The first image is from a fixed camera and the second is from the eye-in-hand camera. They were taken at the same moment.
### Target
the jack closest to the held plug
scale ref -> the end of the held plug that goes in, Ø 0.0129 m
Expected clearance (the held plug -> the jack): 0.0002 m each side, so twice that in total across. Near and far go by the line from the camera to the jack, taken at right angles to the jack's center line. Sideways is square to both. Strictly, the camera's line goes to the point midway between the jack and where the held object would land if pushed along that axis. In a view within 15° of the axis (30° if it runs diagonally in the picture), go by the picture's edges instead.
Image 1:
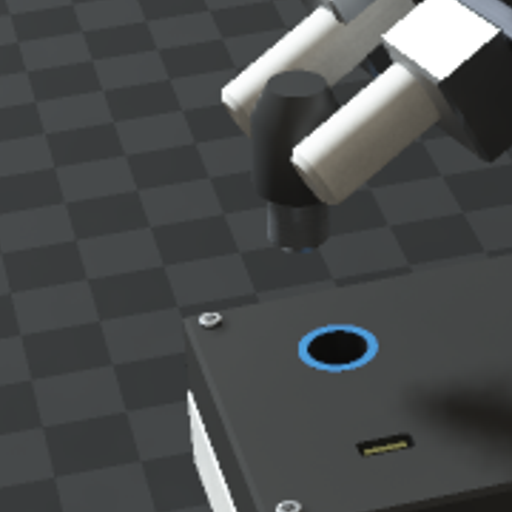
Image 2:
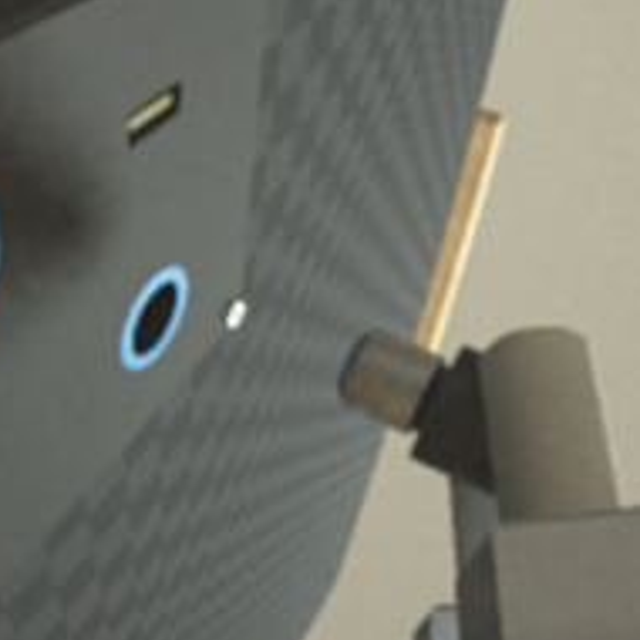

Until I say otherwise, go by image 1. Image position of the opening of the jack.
(337,347)

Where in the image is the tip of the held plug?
(298,242)

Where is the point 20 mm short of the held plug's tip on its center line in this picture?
(297,157)

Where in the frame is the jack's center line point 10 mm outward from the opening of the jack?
(335,309)

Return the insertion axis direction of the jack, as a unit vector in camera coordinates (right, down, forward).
[0.09, 0.84, 0.53]

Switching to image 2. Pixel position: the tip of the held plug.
(351,361)

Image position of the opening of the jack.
(155,318)

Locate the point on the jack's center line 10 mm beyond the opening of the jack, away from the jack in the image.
(210,346)

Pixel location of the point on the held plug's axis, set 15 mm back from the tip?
(443,404)

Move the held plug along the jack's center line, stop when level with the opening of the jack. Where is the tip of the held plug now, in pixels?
(181,285)

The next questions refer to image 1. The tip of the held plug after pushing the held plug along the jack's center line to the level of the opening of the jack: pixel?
(307,358)

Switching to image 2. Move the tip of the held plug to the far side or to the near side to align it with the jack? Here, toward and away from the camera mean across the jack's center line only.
near side

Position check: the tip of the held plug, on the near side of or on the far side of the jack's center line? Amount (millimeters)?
3.5 mm to the far side

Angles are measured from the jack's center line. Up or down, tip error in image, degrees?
Up 3°

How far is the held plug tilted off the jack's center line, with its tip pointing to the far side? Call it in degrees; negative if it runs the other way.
2

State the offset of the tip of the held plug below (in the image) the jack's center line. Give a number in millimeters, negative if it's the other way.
-6.6

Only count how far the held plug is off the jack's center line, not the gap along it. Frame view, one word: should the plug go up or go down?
down

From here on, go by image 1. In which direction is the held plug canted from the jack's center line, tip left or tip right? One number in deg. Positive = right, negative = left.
-3

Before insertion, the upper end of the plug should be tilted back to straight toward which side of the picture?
Left
